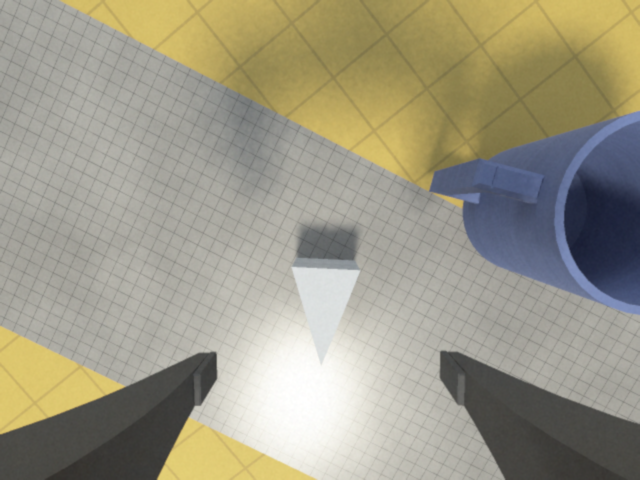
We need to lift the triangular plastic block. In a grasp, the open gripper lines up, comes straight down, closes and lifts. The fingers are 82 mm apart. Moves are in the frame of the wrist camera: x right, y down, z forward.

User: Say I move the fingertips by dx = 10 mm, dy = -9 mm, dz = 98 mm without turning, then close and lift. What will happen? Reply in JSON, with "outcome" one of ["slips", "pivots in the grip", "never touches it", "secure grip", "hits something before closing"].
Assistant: {"outcome": "secure grip"}

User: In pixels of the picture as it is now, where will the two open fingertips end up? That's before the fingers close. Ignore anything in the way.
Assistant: [274, 299] and [407, 299]

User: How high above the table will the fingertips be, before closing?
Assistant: 14 mm
